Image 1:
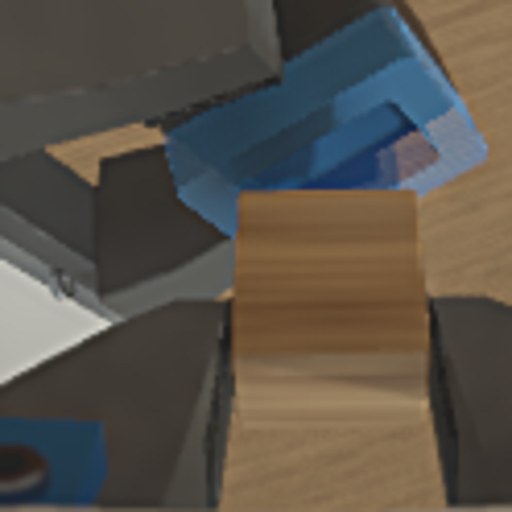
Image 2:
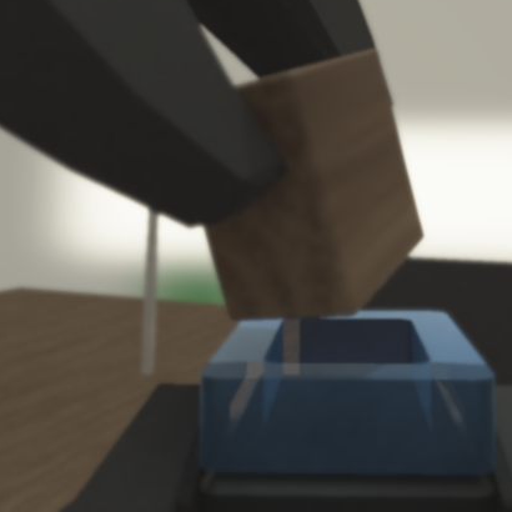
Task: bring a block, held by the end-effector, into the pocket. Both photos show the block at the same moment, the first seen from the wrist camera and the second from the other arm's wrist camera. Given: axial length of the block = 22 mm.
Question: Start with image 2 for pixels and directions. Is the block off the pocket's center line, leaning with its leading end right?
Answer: Yes

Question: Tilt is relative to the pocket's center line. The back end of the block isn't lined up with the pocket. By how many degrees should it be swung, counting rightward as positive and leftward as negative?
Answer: +15°

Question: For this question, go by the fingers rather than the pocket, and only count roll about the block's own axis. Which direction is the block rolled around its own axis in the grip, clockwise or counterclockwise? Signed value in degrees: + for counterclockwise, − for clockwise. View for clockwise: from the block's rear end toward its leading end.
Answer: 0

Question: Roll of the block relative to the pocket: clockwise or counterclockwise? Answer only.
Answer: Clockwise

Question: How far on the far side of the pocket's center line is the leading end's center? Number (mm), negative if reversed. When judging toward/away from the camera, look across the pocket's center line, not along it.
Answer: -3.5

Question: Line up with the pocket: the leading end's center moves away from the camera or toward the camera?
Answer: Away

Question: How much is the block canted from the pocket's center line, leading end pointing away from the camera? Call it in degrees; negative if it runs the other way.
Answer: 12

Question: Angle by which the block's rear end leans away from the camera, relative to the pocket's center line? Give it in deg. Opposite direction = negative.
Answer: -12
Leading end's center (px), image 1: (328,231)
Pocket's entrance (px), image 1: (340,174)
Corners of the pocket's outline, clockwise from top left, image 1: (230,189), (391,96), (443,158), (294,242)
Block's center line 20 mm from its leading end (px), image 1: (330,375)
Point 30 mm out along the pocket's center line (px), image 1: (429,392)
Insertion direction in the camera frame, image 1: [-0.30, -0.68, 0.67]
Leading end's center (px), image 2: (334,276)
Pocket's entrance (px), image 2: (347,337)
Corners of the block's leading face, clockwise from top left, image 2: (226,323), (319,248), (427,237), (356,317)
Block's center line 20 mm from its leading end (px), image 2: (285,95)
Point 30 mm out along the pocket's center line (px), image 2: (347,70)
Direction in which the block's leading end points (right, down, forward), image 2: [0.25, 0.96, 0.12]
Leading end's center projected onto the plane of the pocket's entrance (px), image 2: (334,345)
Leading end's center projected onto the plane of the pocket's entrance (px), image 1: (310,183)

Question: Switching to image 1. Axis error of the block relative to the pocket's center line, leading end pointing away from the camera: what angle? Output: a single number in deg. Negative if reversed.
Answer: 12

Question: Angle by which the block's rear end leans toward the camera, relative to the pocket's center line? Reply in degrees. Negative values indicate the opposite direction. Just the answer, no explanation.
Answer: 12
